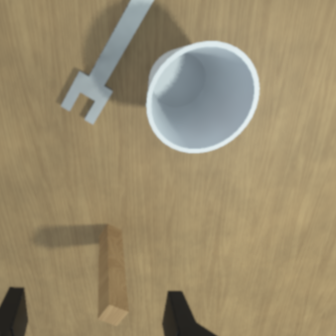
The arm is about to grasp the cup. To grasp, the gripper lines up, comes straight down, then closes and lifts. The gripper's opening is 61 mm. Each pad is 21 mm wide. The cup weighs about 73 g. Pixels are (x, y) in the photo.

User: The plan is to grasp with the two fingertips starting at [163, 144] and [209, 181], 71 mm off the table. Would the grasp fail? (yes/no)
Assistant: yes
